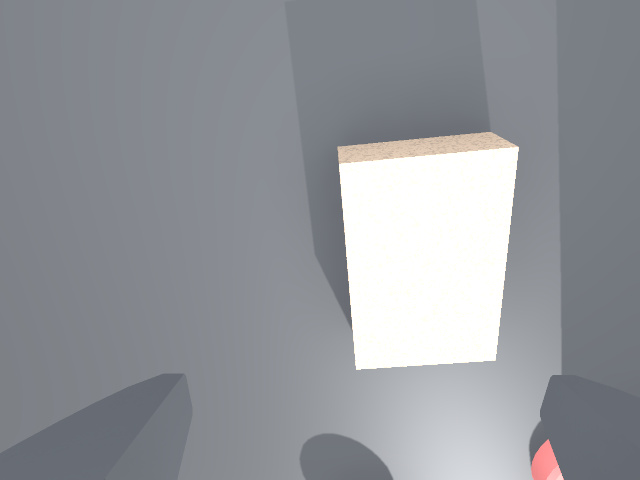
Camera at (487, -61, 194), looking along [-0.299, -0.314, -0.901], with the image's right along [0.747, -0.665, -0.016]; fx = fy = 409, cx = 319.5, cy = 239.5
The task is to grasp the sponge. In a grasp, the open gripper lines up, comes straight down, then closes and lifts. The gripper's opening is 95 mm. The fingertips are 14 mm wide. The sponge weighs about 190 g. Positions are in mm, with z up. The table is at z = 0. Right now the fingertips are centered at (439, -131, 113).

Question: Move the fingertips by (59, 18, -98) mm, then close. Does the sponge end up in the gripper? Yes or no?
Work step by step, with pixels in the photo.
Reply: Open fingertips: (315, 125) and (540, 124)
Their height above the table: 15 mm
Way in: clear.
The fingers overlap it by 16 mm from their tips.
They meet a corner or a slope.
That's too steep for friction to hold.
Answer: No

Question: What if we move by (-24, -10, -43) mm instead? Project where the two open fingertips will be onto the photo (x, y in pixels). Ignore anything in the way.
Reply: (203, 351) and (448, 352)

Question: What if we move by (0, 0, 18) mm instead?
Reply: (166, 451) and (582, 454)

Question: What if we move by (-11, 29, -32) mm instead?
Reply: (129, 282) and (422, 282)
